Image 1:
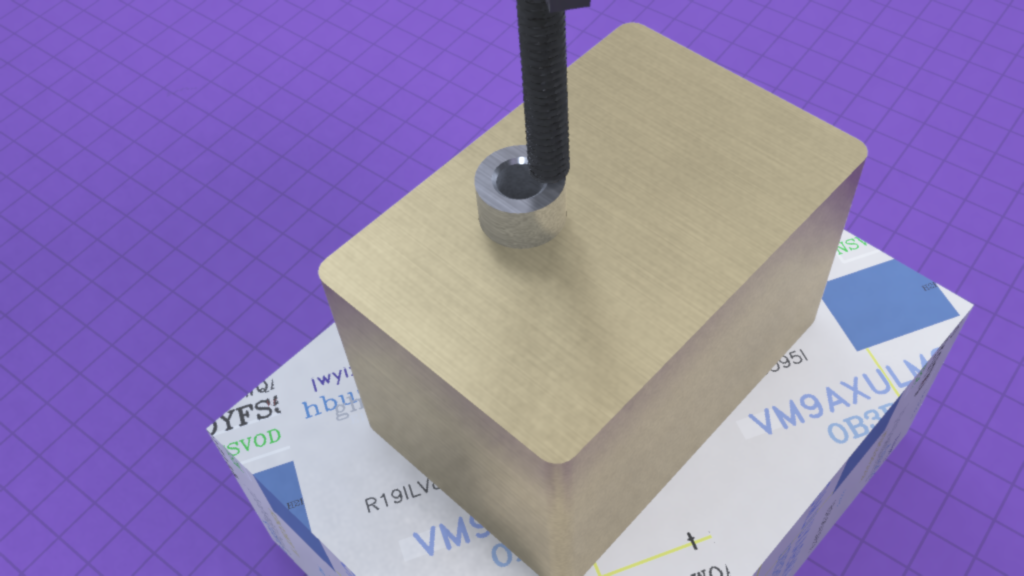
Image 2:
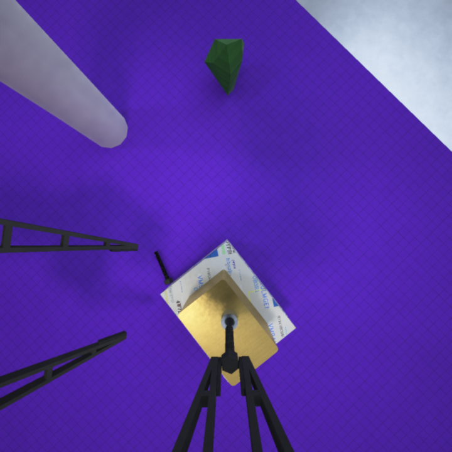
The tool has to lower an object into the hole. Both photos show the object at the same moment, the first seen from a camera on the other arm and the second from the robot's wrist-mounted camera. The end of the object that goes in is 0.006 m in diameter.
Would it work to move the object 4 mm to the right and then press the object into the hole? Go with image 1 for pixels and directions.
Not yet. That move goes the wrong way. Move the object 4 mm to the left. Then push it straight in.
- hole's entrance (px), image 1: (520, 178)
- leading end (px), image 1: (549, 169)
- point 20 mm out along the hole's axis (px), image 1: (512, 70)
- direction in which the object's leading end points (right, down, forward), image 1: [0.06, 0.59, 0.81]
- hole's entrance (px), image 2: (229, 322)
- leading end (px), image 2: (229, 328)
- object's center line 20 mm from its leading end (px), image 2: (229, 342)
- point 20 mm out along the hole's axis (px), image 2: (229, 335)
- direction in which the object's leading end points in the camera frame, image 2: [0.01, 0.04, 1.00]
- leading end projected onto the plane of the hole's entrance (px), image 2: (229, 327)
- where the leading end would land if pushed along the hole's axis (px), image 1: (549, 174)
